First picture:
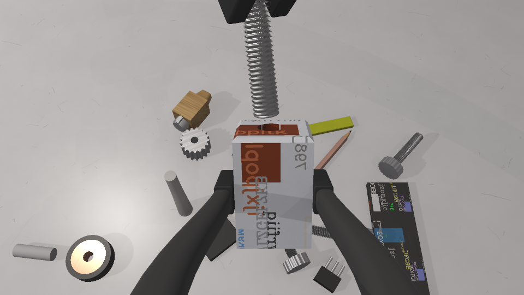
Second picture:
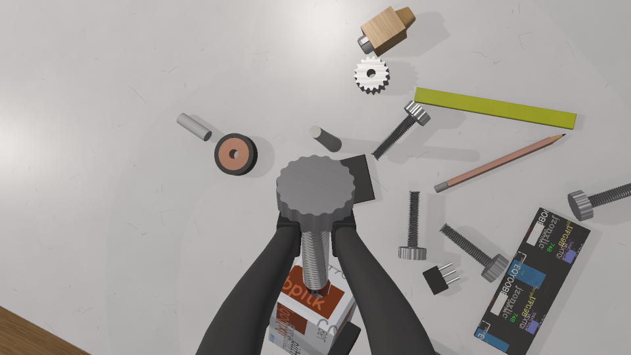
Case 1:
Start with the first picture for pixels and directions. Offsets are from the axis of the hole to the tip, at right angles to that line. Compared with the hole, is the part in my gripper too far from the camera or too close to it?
It's too close to the camera.
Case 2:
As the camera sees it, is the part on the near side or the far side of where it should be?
the near side
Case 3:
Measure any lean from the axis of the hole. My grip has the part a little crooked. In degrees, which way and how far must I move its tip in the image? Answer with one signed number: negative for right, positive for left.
5°
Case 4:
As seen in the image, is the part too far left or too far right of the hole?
Too far left
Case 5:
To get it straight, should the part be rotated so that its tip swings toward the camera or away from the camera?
Toward the camera
